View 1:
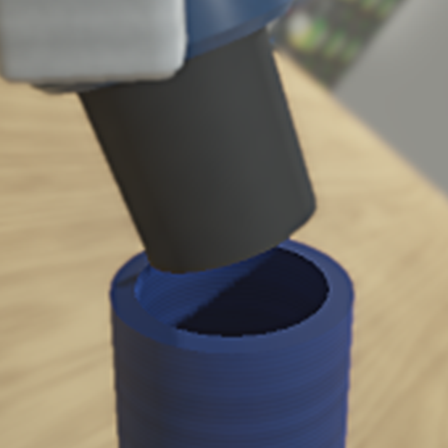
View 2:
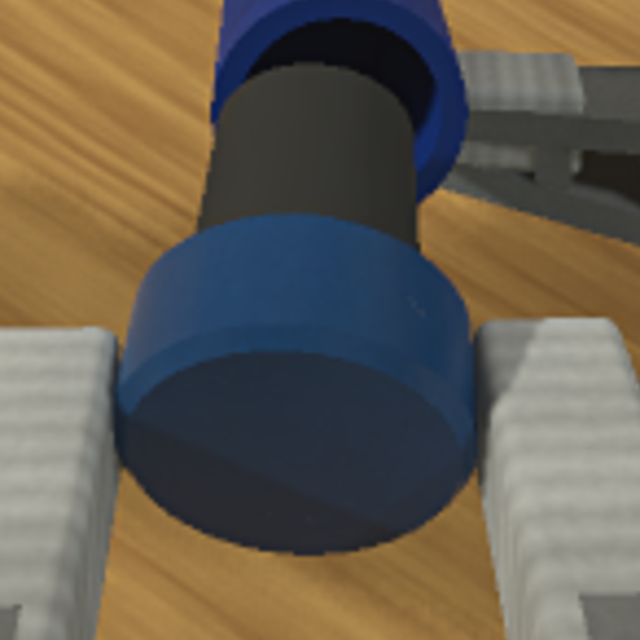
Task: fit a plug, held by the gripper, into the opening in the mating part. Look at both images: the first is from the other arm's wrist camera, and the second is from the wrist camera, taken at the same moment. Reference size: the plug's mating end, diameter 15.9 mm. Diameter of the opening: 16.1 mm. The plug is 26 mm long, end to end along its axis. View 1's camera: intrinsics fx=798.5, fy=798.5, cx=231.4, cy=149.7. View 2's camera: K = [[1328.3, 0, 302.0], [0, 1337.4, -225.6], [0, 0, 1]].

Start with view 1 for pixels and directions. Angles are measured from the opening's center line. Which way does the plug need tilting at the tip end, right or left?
Left
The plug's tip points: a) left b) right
b
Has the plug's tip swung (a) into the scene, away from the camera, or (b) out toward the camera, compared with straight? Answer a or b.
b
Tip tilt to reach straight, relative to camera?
5° away from the camera.
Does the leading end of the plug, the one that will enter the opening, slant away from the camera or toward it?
toward
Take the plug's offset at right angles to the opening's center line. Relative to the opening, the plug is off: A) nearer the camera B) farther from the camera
B
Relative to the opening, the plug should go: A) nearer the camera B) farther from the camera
A
